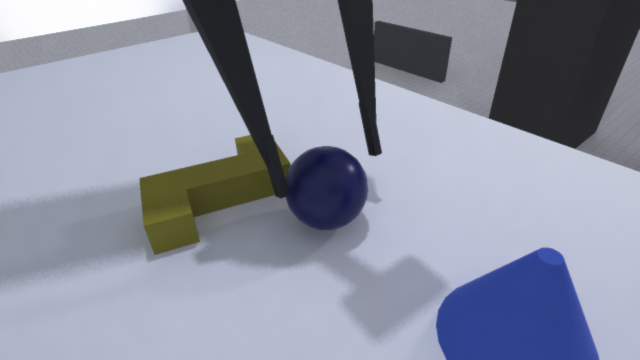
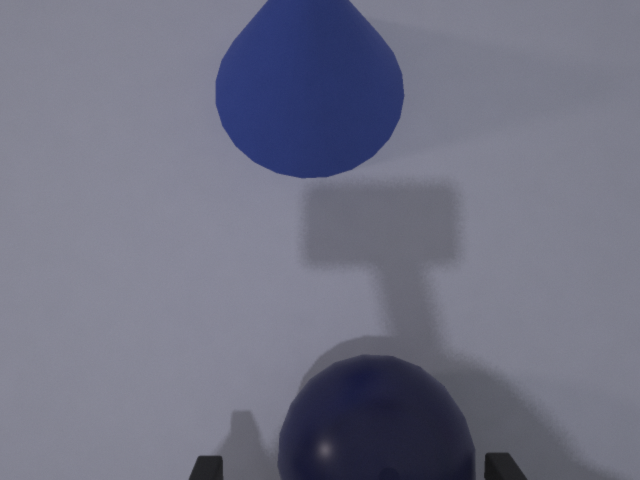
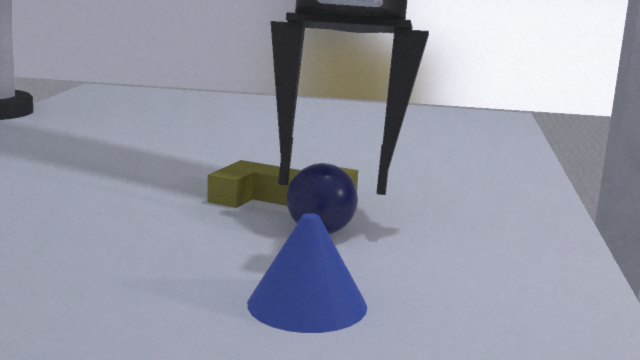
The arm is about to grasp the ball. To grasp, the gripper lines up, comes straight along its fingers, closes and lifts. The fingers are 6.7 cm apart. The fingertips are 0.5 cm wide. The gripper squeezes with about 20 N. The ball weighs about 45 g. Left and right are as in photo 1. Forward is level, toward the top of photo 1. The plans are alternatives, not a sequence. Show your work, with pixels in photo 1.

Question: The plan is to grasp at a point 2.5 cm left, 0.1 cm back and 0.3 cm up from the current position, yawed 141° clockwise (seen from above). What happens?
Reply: Open fingertips: (273, 205) and (306, 145)
Their height above the table: 3.6 cm
Way in: clear.
The fingers overlap it by 1.3 cm from their tips.
They meet a corner or a slope.
That's too steep for friction to hold.
Answer: It slips out as the fingers close.

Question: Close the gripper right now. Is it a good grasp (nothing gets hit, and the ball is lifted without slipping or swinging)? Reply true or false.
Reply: Open fingertips: (287, 193) and (371, 156)
Their height above the table: 3.3 cm
Way in: clear.
The fingers overlap it by 1.9 cm from their tips.
Width at the pads: 4.9 cm
Once gripped, the pads press on it about 10° from head-on.
Weight: about 45 g
Center of mass: (326, 187)
The pads can hold that.
Answer: true

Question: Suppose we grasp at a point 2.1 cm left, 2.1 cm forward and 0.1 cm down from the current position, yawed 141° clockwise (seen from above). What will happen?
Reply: Open fingertips: (284, 187) and (314, 135)
Their height above the table: 3.2 cm
Way in: a finger hits the ball at (295, 175).
Answer: A finger hits the ball on the way in.

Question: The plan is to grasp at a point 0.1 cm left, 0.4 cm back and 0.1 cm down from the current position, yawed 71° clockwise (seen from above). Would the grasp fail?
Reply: Open fingertips: (288, 163) and (379, 197)
Their height above the table: 3.2 cm
Way in: clear.
The fingers overlap it by 2.0 cm from their tips.
Width at the pads: 4.9 cm
Once gripped, the pads press on it about 10° from head-on.
Weight: about 45 g
Center of mass: (326, 187)
The pads can hold that.
Answer: No.

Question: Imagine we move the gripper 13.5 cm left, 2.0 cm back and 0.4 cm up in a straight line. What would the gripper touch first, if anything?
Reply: Path of the gripper's tip: (332, 173) to (102, 192)
Height above the table: 3.3 cm to 3.8 cm
After 1.9 cm, a finger hits the ball at (345, 157).
Answer: The ball

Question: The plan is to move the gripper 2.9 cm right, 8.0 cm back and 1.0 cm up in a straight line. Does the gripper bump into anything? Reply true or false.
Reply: Path of the gripper's tip: (332, 173) to (401, 255)
Height above the table: 3.3 cm to 4.3 cm
Nothing is in the way.
Answer: false
